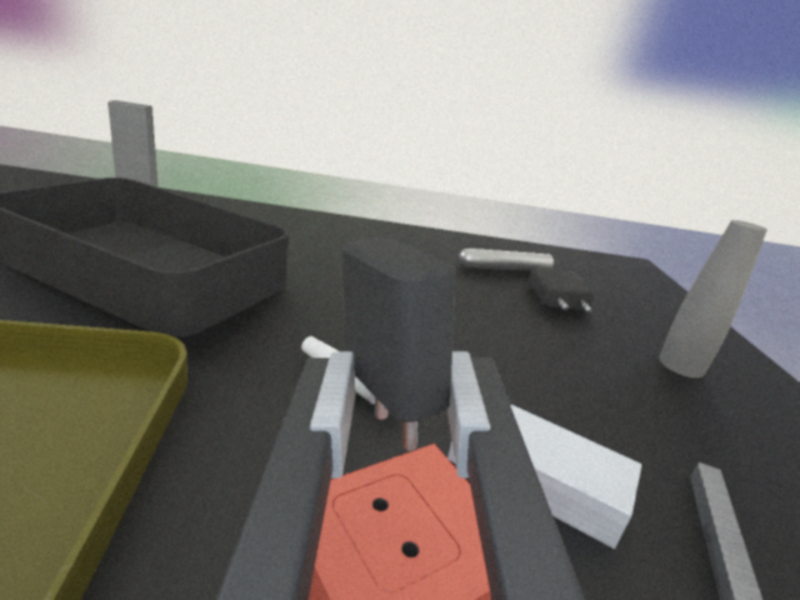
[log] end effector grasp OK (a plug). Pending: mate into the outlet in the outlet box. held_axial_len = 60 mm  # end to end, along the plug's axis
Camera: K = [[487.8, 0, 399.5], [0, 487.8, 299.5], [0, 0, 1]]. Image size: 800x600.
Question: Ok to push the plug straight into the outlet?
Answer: No. Swing the plug's top 9 degrees to the right and 4 degrees nearer to the camera, pivoting on its bottom. Twist it 3 degrees anticlockwise, as seen from its top. Shift the plug 6 mm to the right and 11 mm nearer to the camera. Then guide it straight in.
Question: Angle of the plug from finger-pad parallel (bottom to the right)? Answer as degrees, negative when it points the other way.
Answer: 0
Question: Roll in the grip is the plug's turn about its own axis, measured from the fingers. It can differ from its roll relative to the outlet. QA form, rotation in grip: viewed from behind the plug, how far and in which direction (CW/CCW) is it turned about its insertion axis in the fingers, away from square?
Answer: 30° CCW
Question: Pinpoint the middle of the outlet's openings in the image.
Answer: x=394, y=526
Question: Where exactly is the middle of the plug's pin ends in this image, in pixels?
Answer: x=395, y=431
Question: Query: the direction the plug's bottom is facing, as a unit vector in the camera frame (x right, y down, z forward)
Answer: [0.00, 0.93, 0.36]
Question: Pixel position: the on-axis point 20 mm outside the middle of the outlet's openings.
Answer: x=403, y=482
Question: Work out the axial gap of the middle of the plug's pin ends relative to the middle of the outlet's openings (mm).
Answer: 30 mm
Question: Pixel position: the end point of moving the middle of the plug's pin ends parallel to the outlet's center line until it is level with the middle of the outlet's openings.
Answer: x=382, y=497
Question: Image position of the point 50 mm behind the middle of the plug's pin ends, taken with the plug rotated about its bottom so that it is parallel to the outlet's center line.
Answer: x=420, y=293
